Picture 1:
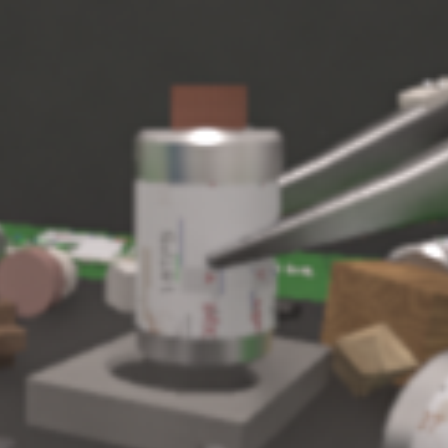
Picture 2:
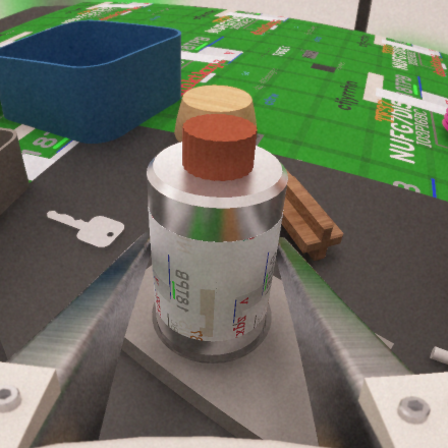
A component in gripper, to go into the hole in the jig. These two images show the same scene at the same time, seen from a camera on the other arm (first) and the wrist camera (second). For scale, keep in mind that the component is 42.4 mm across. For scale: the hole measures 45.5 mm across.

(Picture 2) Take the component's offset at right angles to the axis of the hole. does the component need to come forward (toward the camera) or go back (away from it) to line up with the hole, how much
back, 6 mm

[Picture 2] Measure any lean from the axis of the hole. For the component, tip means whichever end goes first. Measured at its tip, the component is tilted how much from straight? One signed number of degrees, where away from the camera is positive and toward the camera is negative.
-5°

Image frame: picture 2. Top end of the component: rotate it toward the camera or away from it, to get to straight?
Toward

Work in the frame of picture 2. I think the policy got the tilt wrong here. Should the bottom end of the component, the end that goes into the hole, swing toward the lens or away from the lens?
away
